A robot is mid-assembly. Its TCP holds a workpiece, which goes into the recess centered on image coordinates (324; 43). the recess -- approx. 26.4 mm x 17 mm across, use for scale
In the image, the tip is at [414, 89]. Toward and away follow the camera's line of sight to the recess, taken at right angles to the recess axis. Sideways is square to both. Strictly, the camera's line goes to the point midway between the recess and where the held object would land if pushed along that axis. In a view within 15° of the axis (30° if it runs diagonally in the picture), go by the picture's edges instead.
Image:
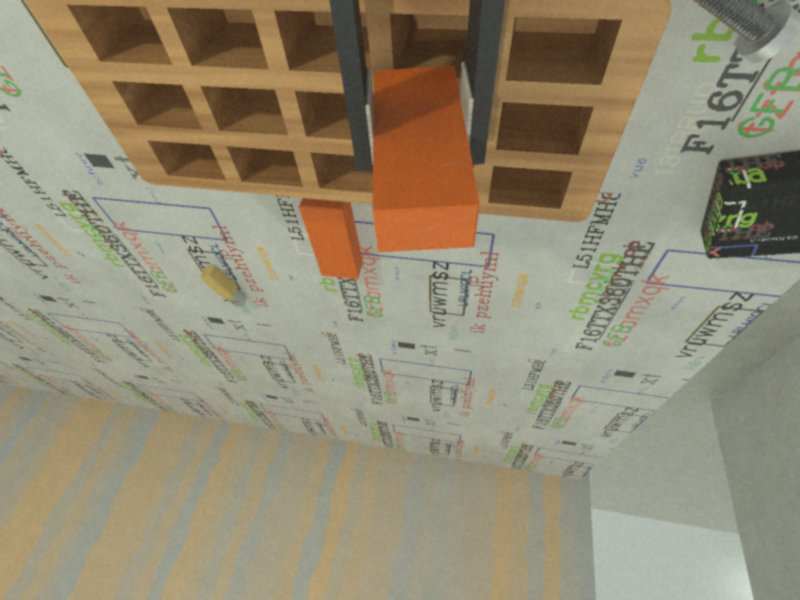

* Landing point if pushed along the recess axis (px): [415, 85]
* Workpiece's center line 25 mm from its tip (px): [418, 141]
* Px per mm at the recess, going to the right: 3.7
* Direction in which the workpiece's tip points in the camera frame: [-0.03, -0.82, 0.57]
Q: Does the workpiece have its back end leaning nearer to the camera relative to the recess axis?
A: Yes
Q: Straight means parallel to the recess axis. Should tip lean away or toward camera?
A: toward
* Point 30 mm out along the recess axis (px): [292, 102]
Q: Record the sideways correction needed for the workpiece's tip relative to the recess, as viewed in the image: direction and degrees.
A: Right, 10.4°
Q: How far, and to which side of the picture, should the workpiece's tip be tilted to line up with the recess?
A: 10.4° to the right
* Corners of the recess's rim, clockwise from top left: [273, 10], [365, 12], [372, 74], [289, 70]
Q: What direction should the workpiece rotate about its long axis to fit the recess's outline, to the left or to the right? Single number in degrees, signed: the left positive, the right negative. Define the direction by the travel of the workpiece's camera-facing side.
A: 0.0
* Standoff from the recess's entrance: 2.4 mm
